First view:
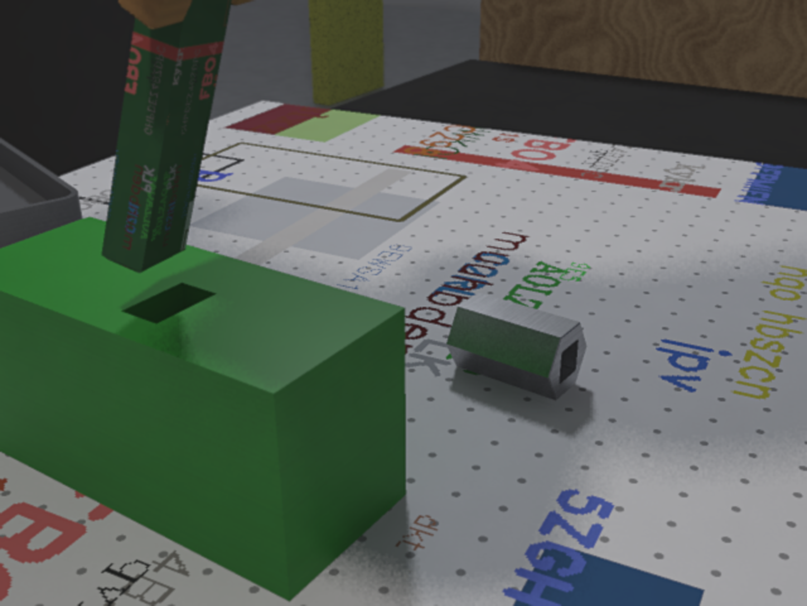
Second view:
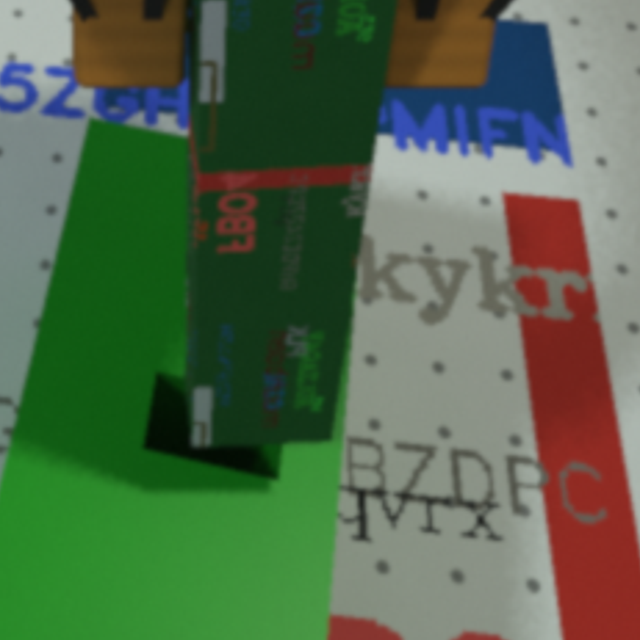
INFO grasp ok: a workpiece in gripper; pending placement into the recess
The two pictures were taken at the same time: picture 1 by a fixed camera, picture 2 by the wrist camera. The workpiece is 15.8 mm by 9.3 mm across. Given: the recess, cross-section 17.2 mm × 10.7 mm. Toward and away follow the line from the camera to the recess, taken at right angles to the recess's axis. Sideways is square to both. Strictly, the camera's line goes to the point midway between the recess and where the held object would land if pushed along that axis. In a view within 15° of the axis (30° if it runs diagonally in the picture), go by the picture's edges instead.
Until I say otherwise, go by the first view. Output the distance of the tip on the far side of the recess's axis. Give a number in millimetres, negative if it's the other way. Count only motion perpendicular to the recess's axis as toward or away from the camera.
-1
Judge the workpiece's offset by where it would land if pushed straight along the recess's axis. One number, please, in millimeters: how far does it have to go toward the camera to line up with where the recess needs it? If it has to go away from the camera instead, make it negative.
-1 mm
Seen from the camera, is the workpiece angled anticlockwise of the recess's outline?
Yes
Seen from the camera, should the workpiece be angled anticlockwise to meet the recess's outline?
No
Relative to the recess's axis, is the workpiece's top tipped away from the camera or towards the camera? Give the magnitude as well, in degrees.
4.9 deg towards
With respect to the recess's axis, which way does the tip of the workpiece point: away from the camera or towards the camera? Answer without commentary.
Away
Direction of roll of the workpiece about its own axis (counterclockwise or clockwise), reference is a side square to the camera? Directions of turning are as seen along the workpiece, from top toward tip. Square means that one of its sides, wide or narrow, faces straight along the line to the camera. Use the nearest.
Clockwise
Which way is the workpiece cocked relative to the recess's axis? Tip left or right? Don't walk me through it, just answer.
Left
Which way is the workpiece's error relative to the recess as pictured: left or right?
Left
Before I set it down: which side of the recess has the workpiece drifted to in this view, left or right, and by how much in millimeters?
Left, 4 millimeters
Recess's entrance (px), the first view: (169, 302)
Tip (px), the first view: (144, 256)
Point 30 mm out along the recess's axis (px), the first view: (152, 164)
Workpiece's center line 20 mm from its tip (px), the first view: (159, 165)
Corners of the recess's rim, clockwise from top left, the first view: (120, 311), (181, 282), (217, 293), (156, 324)
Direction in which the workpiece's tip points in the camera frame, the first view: [-0.26, 0.87, 0.42]
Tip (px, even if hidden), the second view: (255, 415)
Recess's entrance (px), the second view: (215, 424)
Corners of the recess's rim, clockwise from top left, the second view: (156, 371), (287, 400), (278, 481), (142, 449)
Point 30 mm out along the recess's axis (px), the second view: (255, 328)
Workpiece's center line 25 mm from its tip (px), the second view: (266, 276)
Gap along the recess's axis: 11 mm
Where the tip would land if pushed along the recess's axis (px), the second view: (240, 445)
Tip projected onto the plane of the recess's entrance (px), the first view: (150, 305)
